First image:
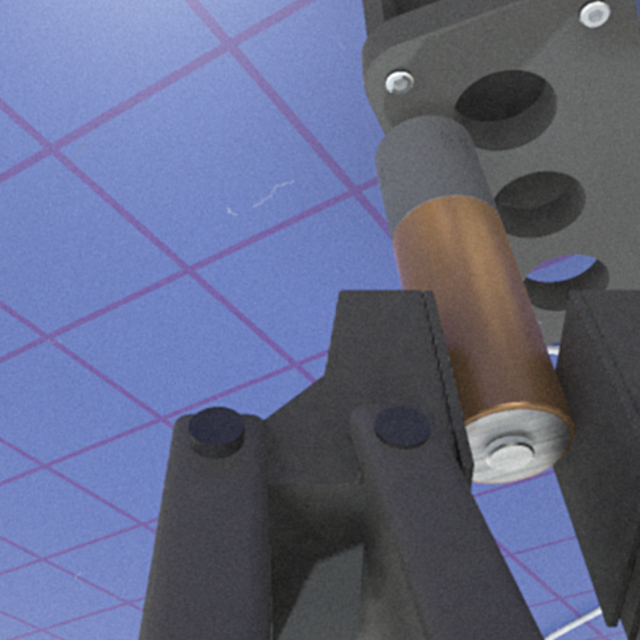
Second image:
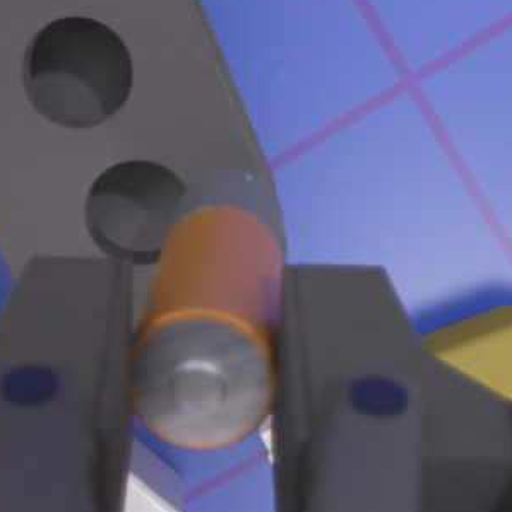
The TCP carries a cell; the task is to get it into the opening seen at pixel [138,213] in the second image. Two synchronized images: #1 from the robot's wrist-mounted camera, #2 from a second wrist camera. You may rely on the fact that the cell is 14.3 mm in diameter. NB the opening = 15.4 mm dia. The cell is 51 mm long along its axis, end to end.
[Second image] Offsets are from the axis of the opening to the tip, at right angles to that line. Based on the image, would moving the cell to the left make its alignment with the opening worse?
No

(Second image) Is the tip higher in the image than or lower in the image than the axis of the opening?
higher

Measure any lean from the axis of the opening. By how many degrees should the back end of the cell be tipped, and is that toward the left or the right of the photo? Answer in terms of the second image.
3°, toward the right.

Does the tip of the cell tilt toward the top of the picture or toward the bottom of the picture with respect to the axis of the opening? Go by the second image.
up
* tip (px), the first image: (423, 154)
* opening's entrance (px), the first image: (504, 111)
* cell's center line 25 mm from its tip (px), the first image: (458, 277)
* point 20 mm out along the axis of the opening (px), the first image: (530, 205)
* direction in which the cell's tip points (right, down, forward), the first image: [-0.07, -0.66, 0.75]
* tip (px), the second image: (229, 218)
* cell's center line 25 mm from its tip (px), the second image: (217, 285)
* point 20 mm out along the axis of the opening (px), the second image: (126, 252)
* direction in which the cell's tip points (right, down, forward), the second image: [0.10, -0.31, 0.95]
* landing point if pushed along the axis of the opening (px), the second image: (229, 204)
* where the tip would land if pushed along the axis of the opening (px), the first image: (417, 121)
